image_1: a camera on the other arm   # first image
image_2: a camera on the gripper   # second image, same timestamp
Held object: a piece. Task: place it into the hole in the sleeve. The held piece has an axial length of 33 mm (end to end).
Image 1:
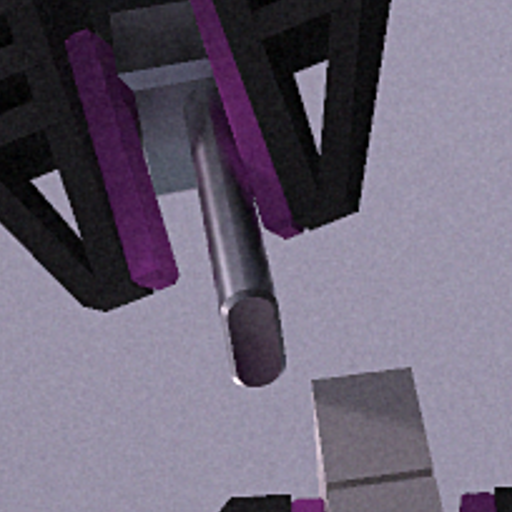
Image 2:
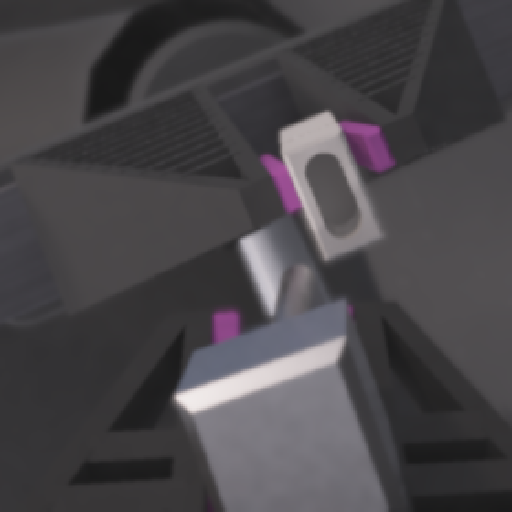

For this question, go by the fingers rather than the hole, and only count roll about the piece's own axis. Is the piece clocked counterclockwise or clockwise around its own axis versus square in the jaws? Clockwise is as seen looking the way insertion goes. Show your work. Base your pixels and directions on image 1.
Across its tip, its midline runs from (226, 349) to (283, 337)
Square in the fingers, that would run from (228, 355) to (281, 331)
So it's rolled about 17° counterclockwise
Answer: Counterclockwise
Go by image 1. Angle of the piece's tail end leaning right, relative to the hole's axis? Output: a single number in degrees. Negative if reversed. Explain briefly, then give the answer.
Tip at (254, 343)
30 mm back along its center line: (199, 73)
If it were straight, that would be at (228, 72)
The difference has a component of 28.9 px left
At about 12.64 px/mm, that's 28.9 / 12.64 = 2.3 mm
Its tail end leans asin(2.3 / 30) = 4° that way, so its tip points right
Answer: -4
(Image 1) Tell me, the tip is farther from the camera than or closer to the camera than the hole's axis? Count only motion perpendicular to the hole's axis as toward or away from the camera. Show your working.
Tip at (254, 343), hole at (363, 429)
Gap along the axis ≈ 0.3 mm
Pushed straight in, it lands at (255, 346)
Its miss has a component of 99.7 px closer to the camera
Scale that way ≈ 10.92 px/mm
Offset = 99.7 / 10.92 = 9.1 mm
Answer: Closer
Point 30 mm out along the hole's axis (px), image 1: (314, 152)
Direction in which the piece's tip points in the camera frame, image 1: [0.24, 0.52, -0.82]
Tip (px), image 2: (307, 306)
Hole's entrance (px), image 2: (333, 195)
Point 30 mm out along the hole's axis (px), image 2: (360, 265)
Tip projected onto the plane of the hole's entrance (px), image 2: (306, 306)
